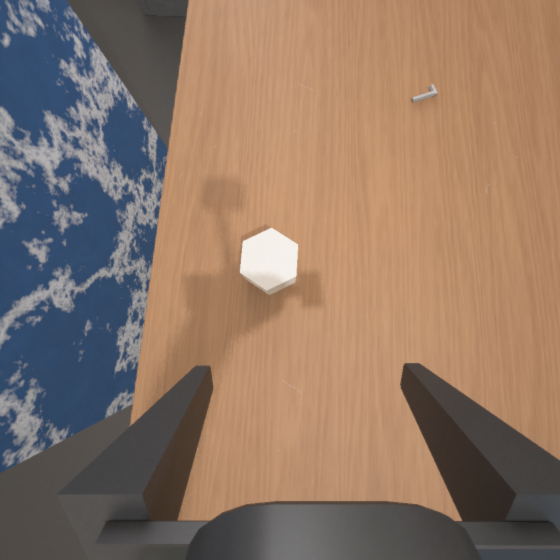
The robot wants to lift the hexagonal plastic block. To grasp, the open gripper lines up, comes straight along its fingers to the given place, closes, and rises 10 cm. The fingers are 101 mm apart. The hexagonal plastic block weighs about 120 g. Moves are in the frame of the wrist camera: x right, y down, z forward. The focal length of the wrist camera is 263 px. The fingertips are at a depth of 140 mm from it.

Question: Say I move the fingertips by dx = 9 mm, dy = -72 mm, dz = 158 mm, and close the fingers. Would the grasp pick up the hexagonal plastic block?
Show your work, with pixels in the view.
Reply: Open fingertips: (256, 262) and (345, 260)
Their height above the table: 27 mm
Way in: a finger hits the hexagonal plastic block at (254, 274).
Answer: No.

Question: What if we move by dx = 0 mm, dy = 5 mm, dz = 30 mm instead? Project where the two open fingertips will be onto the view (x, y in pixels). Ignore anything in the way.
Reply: (223, 366) and (380, 365)

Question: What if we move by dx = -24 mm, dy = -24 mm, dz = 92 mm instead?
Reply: (211, 311) and (325, 309)
